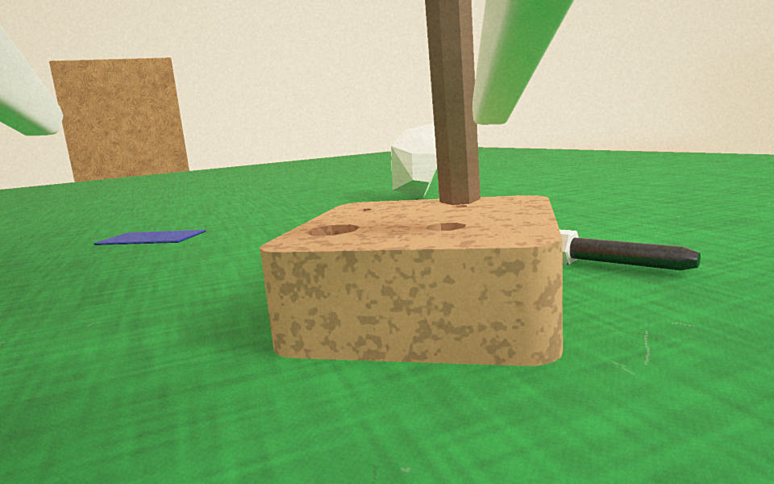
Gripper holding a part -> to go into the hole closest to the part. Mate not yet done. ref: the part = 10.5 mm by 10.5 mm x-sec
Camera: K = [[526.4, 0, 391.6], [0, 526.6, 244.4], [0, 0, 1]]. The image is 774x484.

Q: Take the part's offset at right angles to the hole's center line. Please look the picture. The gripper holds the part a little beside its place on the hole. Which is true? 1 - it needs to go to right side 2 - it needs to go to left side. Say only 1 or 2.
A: 2
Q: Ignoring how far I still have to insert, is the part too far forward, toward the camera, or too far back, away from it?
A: It's too far forward.
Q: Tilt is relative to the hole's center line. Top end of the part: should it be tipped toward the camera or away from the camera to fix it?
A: away
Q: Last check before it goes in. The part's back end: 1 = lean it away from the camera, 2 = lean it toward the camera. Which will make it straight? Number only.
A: 1
